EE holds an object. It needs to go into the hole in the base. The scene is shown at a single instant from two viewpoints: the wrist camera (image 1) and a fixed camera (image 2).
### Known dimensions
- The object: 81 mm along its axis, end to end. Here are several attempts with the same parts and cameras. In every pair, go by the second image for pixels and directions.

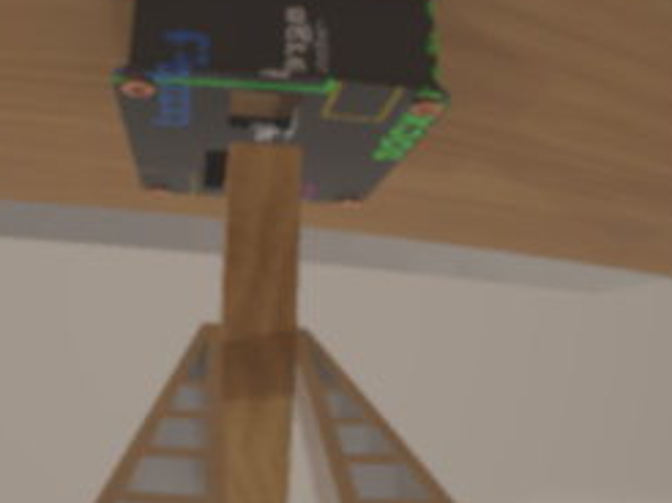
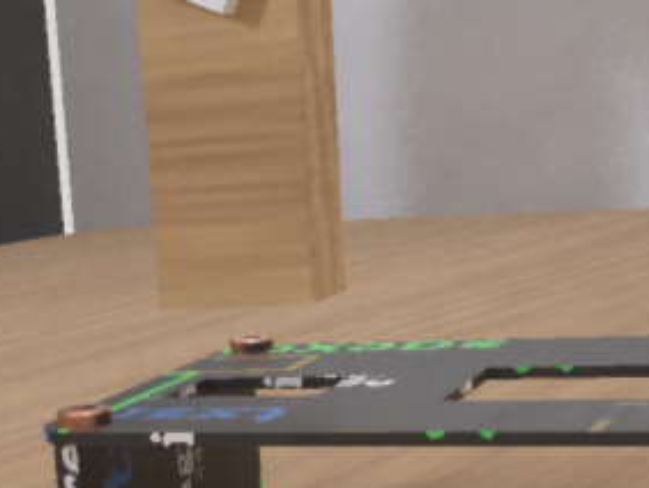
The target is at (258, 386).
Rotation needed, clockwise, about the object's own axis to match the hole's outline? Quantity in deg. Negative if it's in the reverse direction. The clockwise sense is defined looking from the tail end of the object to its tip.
0
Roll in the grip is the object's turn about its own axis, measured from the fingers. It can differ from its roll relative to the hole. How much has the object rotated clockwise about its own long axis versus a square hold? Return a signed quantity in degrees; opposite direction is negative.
0
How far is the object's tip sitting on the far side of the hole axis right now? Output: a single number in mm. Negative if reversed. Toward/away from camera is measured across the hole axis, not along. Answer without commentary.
0
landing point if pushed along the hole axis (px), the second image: (258, 386)
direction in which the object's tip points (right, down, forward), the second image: [0.08, 0.97, 0.23]

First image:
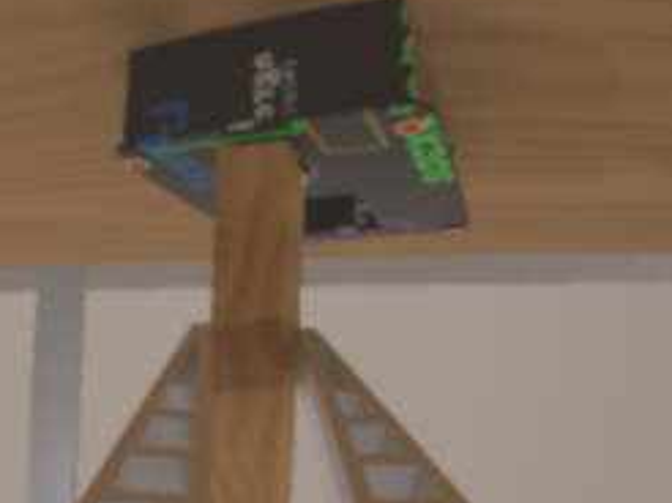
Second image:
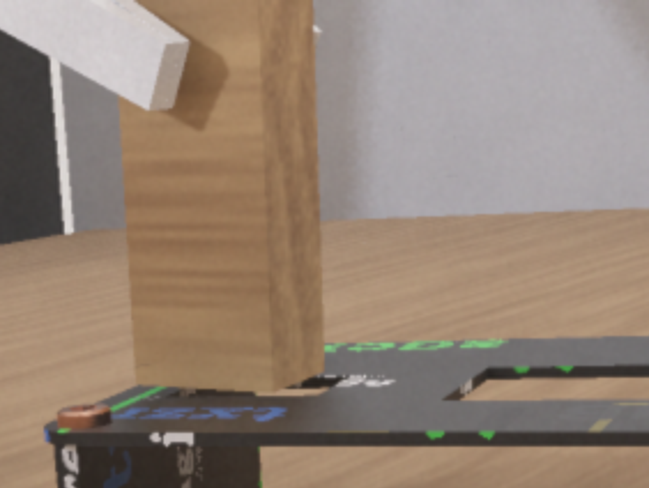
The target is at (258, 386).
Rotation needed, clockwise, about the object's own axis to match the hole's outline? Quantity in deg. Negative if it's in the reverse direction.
-9
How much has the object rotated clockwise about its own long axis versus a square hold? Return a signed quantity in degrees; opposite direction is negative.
-18
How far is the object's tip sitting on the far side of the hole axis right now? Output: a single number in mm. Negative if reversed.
1
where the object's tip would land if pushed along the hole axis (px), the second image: (230, 387)
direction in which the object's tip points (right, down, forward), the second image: [0.07, 0.96, 0.28]

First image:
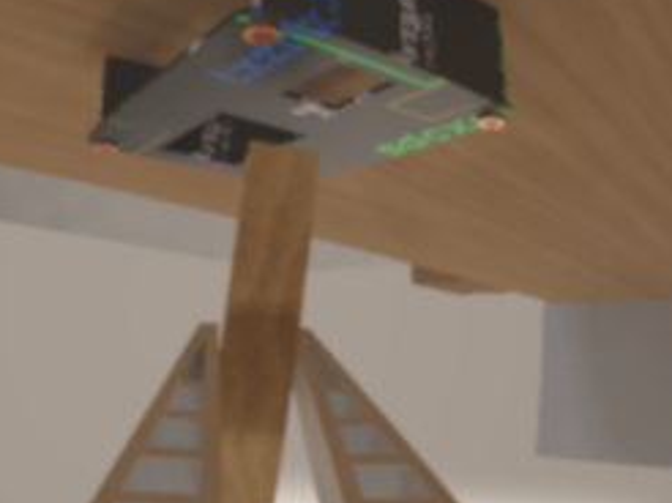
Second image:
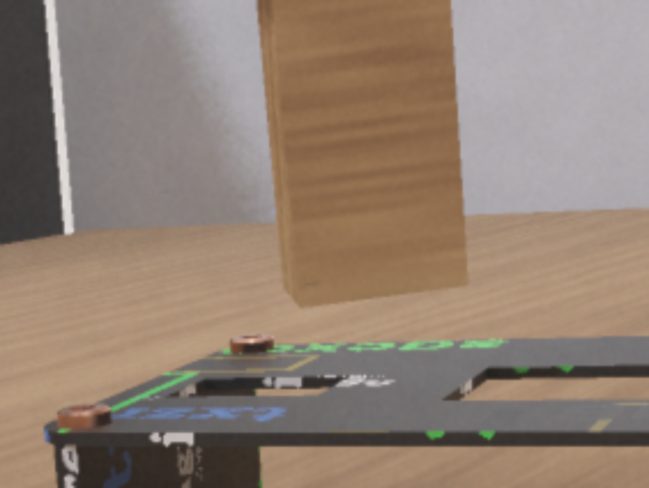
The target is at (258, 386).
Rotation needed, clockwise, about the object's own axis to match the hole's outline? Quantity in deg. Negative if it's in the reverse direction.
27
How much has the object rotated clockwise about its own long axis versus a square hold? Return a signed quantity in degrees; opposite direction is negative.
0
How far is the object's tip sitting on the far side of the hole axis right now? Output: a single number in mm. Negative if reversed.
-8
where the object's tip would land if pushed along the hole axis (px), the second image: (377, 388)
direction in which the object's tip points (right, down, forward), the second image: [0.13, 0.94, 0.31]

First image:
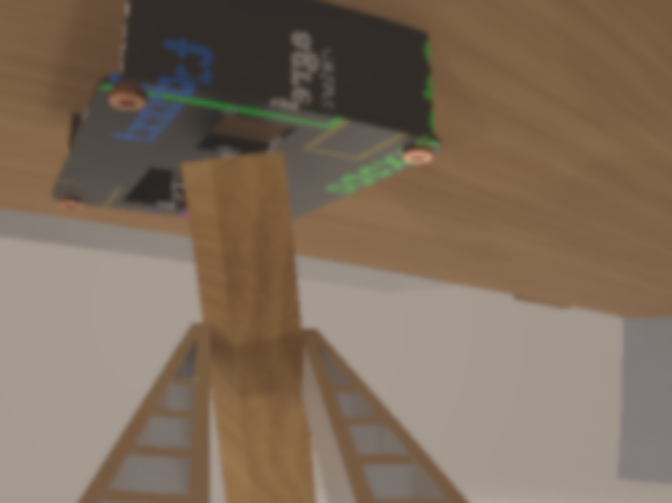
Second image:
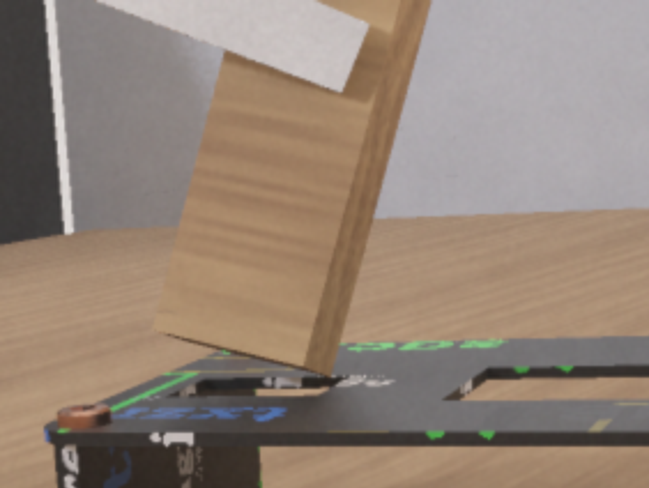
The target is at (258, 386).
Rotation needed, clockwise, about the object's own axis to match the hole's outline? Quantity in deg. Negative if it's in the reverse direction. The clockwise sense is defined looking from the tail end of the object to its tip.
2
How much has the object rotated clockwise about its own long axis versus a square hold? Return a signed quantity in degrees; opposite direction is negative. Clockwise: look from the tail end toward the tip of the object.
17
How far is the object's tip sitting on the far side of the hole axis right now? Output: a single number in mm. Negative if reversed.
-3
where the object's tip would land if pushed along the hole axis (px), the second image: (244, 390)
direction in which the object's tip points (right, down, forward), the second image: [-0.25, 0.96, 0.10]
